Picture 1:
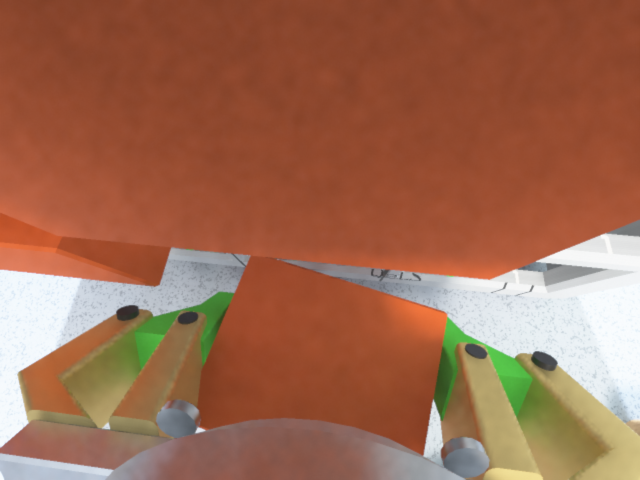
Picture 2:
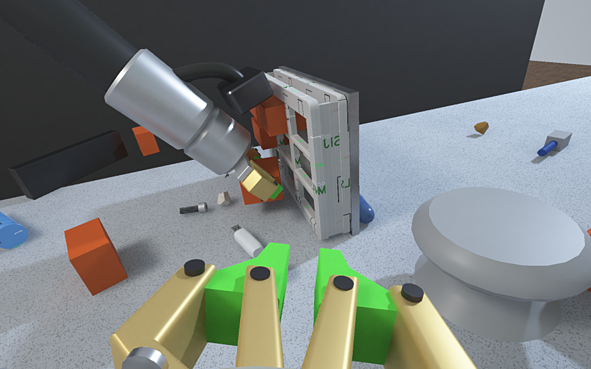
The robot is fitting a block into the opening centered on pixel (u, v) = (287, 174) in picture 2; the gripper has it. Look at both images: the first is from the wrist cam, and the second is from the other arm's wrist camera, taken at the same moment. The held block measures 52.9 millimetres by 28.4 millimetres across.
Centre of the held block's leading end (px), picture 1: [343, 290]
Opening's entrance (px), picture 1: [311, 256]
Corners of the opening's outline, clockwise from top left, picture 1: [220, 233], [400, 250], [382, 274], [246, 260]
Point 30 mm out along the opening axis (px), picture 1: [299, 349]
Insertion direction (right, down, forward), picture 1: [0.11, -0.94, 0.34]
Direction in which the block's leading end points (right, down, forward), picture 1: [0.31, -0.90, 0.32]
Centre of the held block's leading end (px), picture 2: [280, 176]
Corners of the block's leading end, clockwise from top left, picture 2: [277, 156], [280, 176], [283, 198], [279, 176]
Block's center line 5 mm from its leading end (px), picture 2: [275, 177]
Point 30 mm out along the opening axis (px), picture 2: [263, 180]
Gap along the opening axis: 11.5 mm
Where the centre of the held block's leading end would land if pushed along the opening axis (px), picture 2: [289, 174]
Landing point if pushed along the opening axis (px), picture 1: [346, 254]
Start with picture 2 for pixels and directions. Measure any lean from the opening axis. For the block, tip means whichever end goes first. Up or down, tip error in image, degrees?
Down 5.2°
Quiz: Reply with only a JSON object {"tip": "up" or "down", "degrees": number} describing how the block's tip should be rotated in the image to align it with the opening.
{"tip": "up", "degrees": 5.2}
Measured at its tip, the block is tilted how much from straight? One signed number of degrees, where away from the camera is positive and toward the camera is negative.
-10.4°
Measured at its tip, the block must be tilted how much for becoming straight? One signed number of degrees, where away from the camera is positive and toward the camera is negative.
+10.4°
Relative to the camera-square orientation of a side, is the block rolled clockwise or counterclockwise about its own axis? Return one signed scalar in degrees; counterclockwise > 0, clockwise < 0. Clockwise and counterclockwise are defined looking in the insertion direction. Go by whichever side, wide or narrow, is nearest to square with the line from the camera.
-27.1
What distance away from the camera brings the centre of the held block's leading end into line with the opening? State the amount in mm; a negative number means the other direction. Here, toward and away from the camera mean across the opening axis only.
13.0
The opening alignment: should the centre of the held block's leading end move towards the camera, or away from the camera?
Away
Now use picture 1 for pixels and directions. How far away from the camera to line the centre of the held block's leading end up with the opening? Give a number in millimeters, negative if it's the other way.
6.3
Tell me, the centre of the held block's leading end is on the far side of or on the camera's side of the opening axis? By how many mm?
6.3 mm to the camera's side
